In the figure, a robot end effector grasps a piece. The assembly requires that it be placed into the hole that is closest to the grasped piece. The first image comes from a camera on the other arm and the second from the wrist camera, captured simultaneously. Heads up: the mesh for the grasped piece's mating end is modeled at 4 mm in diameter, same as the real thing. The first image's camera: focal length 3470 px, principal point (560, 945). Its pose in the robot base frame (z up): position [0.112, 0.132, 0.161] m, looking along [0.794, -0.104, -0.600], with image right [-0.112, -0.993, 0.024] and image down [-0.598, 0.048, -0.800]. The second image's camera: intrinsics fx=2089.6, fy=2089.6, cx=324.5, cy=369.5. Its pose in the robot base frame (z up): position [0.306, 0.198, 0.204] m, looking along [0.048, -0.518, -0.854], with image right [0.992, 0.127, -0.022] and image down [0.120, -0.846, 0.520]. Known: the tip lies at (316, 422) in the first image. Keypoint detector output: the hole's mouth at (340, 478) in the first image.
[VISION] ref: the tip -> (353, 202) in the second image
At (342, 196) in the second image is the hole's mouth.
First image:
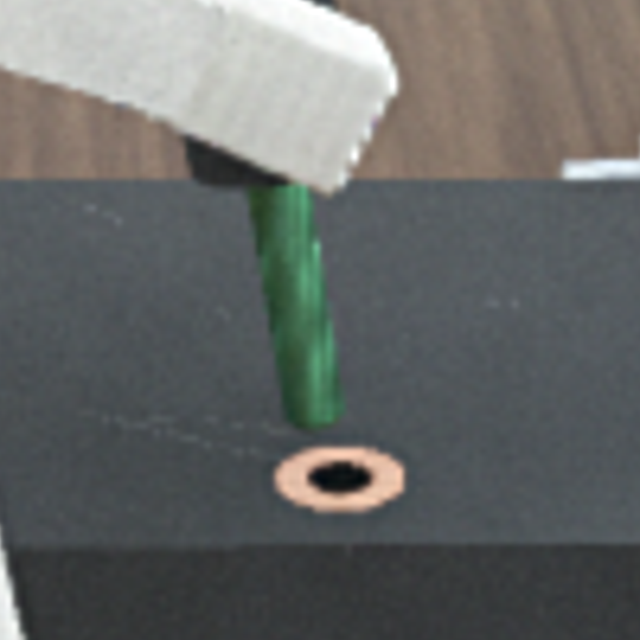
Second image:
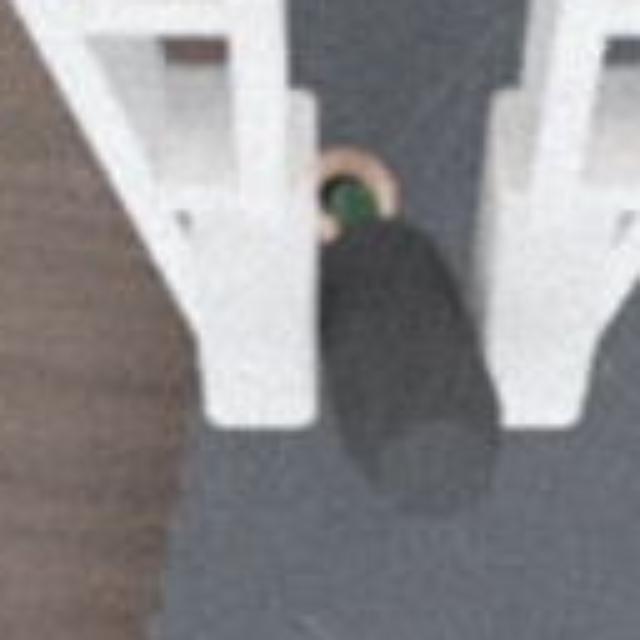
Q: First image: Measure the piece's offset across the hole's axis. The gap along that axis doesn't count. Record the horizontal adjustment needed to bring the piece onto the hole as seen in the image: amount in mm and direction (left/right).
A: 1.5 mm right

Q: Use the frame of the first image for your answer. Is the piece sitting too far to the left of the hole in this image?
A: Yes

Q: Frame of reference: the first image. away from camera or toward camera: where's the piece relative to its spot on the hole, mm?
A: away from camera, 0.7 mm

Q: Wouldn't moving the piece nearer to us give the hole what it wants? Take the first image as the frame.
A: Yes

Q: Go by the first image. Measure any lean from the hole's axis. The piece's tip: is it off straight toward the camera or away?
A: Toward, by 5.3°.

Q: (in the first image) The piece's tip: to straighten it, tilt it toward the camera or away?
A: Away, by 5.3°.

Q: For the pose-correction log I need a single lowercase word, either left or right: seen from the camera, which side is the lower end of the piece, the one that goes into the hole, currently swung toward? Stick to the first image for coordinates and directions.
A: right

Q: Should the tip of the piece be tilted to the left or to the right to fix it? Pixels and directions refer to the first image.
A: The tip should be tilted to the left.

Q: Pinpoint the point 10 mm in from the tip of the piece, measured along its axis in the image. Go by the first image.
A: (292, 278)

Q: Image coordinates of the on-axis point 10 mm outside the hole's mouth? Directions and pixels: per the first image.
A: (338, 342)

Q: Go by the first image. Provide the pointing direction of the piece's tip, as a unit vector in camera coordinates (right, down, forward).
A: [0.12, 0.84, 0.53]

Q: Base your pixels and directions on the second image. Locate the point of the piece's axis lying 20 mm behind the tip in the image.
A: (382, 296)

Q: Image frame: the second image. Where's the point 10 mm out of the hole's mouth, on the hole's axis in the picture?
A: (340, 253)

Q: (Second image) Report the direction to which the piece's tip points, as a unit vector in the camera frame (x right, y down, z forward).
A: [-0.09, -0.41, 0.91]

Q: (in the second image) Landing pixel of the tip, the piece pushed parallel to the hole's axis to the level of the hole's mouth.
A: (354, 181)

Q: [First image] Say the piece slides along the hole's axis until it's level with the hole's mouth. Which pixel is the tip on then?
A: (317, 473)

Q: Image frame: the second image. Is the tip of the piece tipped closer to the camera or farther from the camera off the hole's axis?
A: farther

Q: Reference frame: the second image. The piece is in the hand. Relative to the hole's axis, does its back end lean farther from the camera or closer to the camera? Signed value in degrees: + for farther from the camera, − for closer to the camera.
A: -6.9
